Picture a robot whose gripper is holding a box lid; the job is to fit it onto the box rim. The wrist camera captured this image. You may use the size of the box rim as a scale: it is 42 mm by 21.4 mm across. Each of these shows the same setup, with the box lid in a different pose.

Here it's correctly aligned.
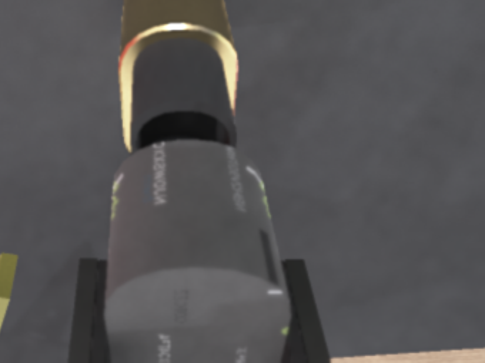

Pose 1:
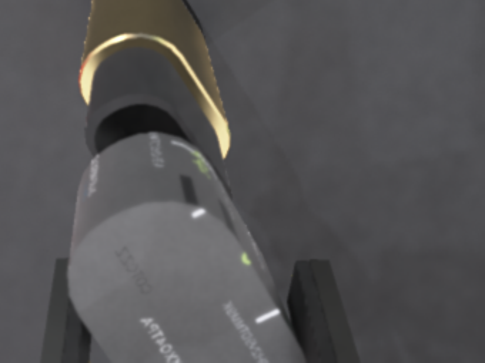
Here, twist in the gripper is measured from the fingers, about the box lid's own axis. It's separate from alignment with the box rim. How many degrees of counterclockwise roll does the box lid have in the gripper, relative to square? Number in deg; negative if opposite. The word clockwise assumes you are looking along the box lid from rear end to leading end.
+27
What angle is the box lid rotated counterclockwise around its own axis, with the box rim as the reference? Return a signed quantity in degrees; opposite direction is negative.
-2
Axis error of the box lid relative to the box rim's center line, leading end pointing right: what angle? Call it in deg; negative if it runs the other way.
-3
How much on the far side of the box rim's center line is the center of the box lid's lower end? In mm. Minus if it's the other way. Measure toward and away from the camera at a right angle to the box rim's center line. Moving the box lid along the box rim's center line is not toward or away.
+3.8

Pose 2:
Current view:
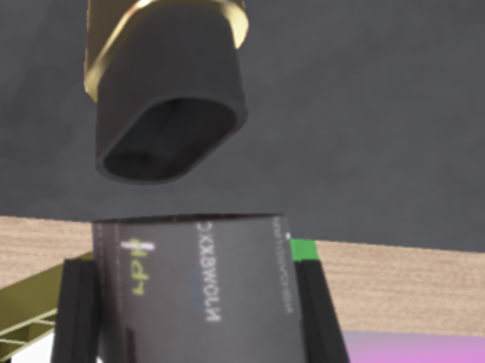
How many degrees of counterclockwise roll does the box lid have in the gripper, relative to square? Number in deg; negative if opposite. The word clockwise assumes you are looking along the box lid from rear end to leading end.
-19
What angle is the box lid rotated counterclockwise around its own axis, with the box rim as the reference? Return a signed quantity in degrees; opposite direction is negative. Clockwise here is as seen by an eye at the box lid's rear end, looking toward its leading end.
+8
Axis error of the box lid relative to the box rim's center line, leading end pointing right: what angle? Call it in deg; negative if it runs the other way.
-1
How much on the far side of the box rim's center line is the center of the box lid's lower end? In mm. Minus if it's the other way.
-2.2

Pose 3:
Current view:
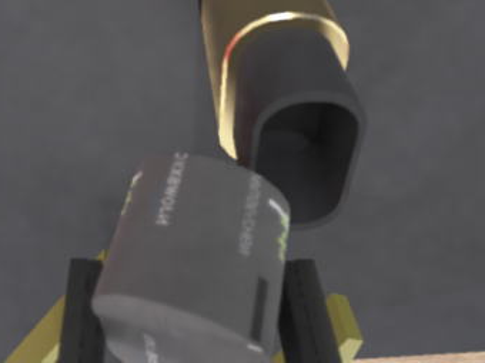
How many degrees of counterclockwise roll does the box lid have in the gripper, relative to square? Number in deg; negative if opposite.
+2
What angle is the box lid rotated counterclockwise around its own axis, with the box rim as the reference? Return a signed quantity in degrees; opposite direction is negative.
0
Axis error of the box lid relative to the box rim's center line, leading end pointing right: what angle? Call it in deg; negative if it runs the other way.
+19

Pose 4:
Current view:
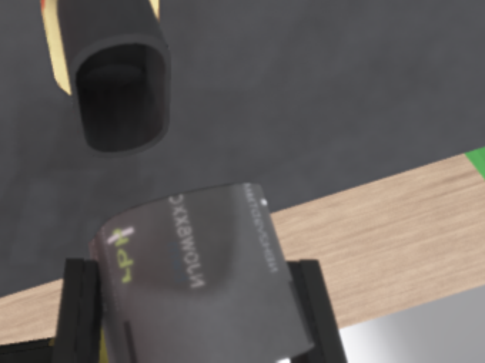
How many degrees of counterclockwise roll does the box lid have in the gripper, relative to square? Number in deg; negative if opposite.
-15
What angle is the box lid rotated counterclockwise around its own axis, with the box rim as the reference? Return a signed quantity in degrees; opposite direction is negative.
-9
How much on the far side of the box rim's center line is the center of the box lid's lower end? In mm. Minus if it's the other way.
+2.8

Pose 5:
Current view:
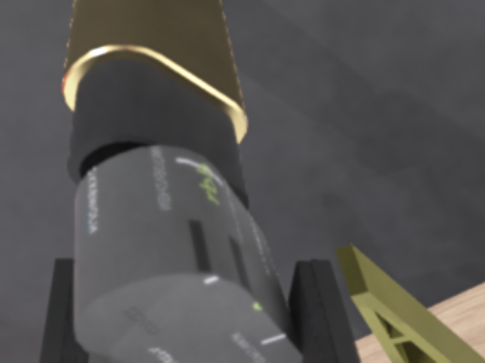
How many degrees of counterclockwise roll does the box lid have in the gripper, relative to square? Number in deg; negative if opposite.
+27
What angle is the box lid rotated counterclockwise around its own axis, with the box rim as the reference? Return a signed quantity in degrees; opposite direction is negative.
-20
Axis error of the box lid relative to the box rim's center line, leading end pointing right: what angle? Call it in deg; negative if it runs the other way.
-5
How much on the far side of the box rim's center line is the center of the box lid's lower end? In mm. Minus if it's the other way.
-0.7

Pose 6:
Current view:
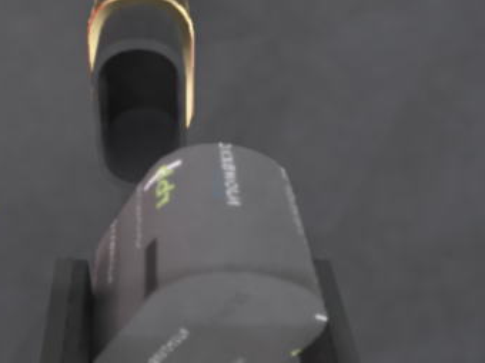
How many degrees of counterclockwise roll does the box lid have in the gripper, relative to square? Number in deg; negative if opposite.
-26
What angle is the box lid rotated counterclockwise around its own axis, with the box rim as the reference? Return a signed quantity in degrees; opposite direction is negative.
-26
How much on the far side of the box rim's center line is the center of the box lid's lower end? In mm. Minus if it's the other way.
+7.3

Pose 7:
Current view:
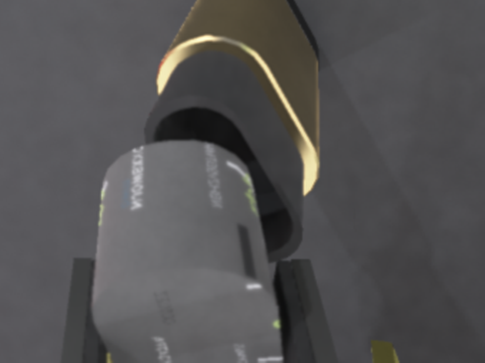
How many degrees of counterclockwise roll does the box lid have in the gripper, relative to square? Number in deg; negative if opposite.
+9
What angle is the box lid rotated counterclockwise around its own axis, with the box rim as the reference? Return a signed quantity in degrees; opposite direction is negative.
-23
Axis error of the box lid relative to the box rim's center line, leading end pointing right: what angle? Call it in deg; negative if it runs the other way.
-17
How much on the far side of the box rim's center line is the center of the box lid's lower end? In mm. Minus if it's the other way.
+4.4
